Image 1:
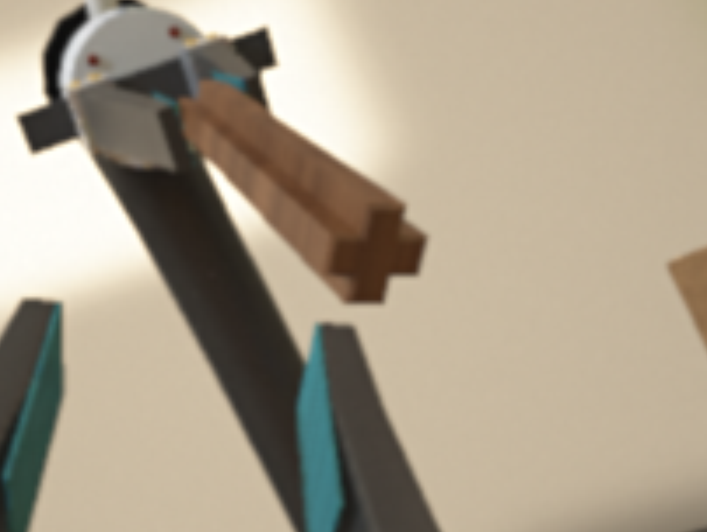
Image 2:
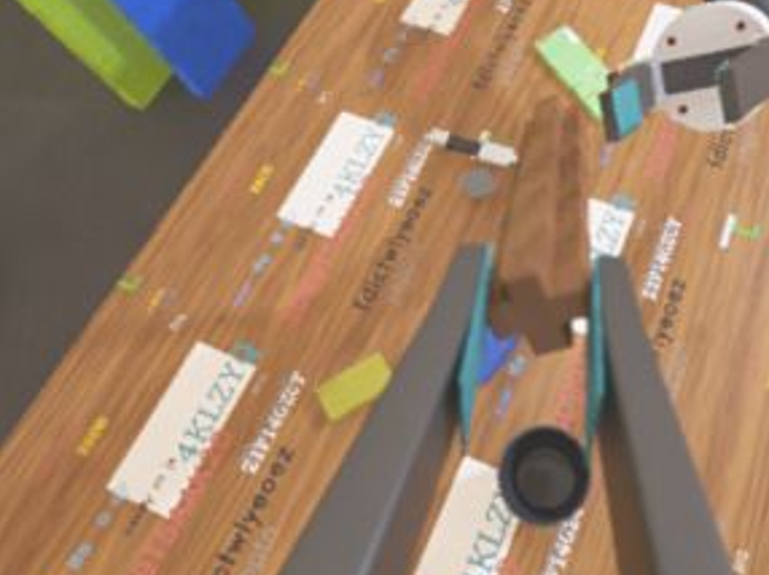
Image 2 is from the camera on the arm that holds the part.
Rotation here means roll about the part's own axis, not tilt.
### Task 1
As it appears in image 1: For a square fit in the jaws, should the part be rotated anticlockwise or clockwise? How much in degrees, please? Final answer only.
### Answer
anticlockwise, 24°
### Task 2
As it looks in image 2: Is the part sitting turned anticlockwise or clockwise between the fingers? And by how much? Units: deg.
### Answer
anticlockwise, 24°
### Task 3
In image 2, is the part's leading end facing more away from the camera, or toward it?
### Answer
away
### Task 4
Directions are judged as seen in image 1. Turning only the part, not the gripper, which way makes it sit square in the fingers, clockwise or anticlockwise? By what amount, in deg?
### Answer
anticlockwise, 24°
